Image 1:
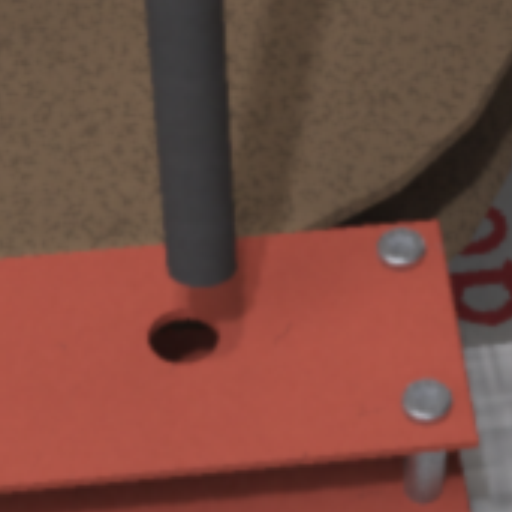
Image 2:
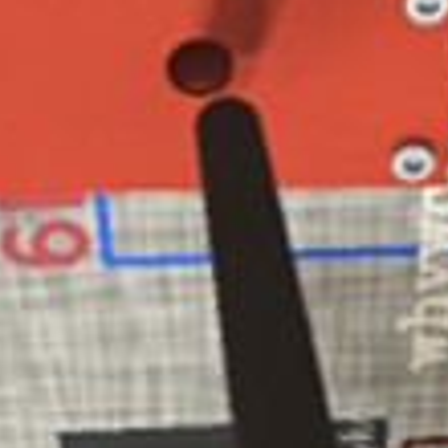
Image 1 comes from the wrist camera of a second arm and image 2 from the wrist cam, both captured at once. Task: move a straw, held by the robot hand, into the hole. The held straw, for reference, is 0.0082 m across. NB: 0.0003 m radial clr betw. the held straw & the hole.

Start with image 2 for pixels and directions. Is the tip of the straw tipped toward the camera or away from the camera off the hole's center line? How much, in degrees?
13.1° away
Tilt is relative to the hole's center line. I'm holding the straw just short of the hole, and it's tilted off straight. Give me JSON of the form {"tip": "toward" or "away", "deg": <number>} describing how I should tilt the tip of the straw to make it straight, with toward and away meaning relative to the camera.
{"tip": "toward", "deg": 13.1}
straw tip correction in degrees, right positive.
2.3
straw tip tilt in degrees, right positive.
-2.3
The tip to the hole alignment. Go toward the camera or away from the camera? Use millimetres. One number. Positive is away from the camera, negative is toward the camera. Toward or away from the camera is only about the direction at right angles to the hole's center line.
-0.9
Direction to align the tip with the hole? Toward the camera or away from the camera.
toward
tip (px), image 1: (202, 267)
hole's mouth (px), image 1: (183, 336)
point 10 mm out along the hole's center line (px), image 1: (176, 279)
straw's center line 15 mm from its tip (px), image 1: (194, 152)
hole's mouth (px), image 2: (200, 67)
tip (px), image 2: (228, 127)
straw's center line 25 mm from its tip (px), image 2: (243, 210)
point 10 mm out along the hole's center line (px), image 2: (201, 110)
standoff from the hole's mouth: 12.6 mm
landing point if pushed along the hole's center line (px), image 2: (224, 72)
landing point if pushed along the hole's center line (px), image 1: (209, 339)
